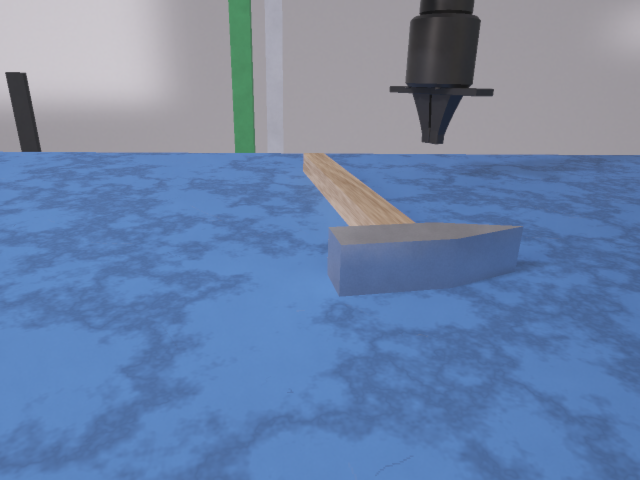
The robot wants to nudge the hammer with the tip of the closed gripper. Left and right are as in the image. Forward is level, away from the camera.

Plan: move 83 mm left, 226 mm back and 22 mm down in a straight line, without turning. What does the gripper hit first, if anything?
The hammer
